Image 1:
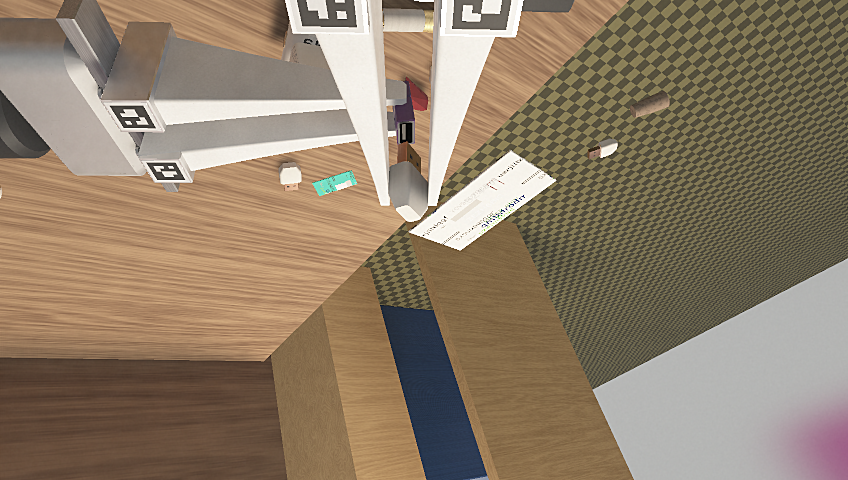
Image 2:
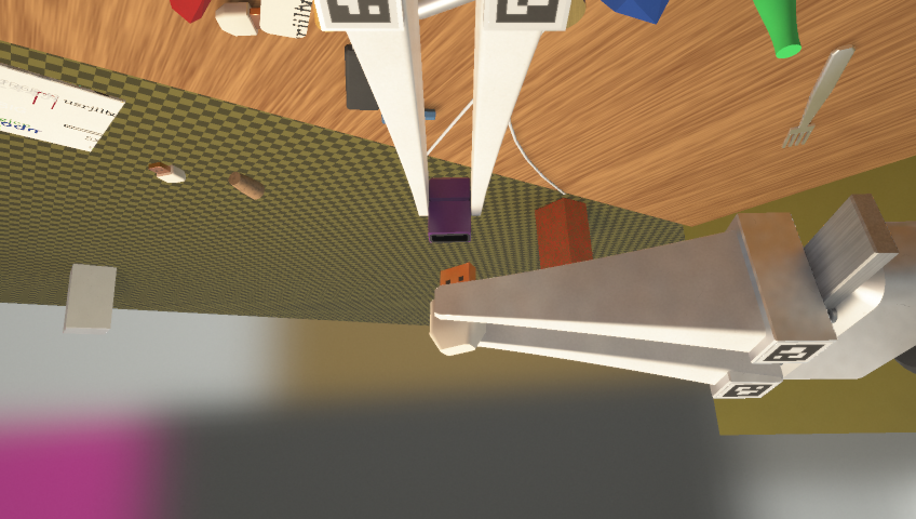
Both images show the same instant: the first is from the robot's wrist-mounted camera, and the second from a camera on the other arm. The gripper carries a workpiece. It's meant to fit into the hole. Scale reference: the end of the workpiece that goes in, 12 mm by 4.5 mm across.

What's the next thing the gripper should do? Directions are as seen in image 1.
Swing the workpiece's back end 7° to the right, pivoting on its tip. Roll it 29° clockwise, as seen from its back end. Shift the workpiece 2.8 mm away from the viewer. Then push it straight in.
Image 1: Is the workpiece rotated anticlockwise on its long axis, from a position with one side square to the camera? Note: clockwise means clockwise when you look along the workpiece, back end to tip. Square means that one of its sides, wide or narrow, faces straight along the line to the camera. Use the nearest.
yes
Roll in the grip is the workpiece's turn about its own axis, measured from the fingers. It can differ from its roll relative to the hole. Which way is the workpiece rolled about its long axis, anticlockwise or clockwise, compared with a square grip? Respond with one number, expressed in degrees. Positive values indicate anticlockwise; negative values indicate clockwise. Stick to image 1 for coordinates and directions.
29
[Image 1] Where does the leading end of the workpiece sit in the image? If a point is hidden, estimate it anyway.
[409, 151]
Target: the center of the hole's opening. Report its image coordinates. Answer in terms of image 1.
[406, 133]
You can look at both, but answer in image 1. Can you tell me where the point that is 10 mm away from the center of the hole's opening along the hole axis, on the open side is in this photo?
[408, 151]
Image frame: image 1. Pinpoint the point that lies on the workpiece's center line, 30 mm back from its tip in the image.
[408, 213]
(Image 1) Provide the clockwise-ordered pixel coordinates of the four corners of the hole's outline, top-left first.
[399, 123], [412, 122], [412, 142], [400, 143]
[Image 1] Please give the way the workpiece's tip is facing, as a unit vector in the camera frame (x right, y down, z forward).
[0.00, -0.87, 0.50]
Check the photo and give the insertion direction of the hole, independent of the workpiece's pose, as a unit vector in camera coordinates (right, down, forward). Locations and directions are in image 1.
[-0.13, -0.86, 0.49]
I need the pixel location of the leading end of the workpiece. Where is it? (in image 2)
[457, 269]
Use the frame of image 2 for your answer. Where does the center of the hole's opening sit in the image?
[449, 238]
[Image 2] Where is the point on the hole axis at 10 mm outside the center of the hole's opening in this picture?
[449, 263]
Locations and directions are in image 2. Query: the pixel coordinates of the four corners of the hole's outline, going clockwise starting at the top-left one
[431, 235], [467, 234], [467, 241], [432, 241]
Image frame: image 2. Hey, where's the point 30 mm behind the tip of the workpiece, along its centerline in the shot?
[457, 349]
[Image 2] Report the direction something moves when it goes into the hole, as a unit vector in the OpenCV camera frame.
[0.00, -0.91, 0.41]
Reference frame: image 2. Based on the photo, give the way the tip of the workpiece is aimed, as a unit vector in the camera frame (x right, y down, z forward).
[0.00, -0.85, 0.52]
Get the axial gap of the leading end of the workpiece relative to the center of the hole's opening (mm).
12.1 mm
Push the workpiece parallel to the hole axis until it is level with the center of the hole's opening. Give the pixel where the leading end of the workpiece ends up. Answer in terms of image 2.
[457, 238]
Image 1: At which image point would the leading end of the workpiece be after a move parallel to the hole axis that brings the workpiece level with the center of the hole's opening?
[406, 128]
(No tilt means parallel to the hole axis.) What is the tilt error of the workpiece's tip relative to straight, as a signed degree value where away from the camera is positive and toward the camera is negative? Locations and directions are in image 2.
+7°
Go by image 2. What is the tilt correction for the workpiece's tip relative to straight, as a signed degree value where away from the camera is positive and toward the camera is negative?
-7°
